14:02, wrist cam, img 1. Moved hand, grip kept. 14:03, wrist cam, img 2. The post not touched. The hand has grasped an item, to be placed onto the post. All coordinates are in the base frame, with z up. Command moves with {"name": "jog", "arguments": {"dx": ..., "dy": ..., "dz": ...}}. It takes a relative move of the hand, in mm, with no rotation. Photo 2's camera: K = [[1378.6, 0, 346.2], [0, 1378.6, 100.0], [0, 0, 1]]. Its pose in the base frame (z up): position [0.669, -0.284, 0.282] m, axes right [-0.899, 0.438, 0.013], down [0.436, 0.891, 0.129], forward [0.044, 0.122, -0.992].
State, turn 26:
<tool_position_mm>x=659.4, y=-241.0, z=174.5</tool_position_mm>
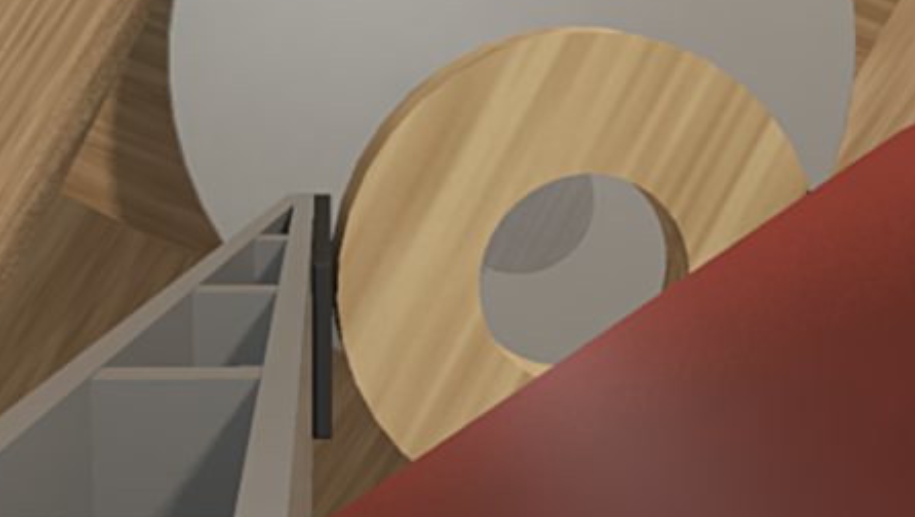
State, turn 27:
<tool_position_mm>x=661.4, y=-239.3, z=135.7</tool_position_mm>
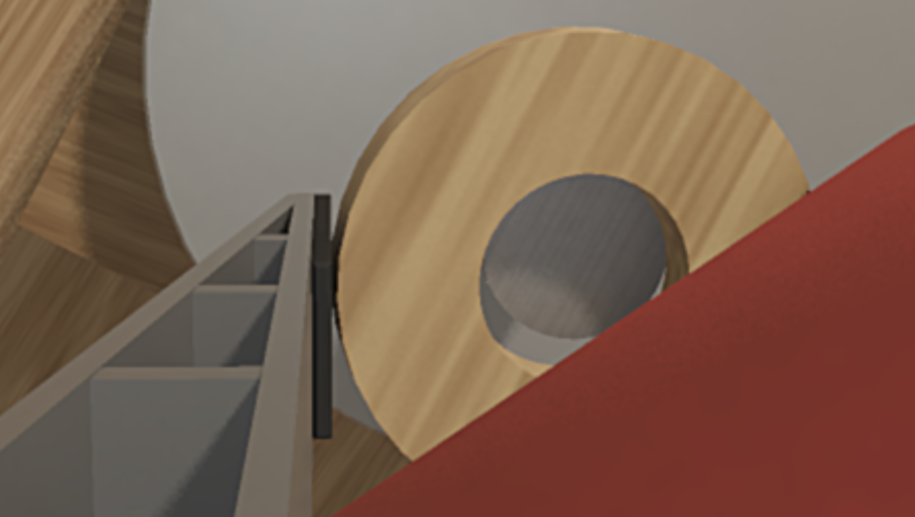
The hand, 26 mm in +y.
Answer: {"name": "jog", "arguments": {"dx": 0.0, "dy": 26.0, "dz": 0.0}}
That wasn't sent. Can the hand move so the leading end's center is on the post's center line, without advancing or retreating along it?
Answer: {"name": "jog", "arguments": {"dx": -1.9, "dy": 0.2, "dz": 0.0}}
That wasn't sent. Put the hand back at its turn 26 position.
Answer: {"name": "jog", "arguments": {"dx": -2.0, "dy": -1.7, "dz": 38.8}}
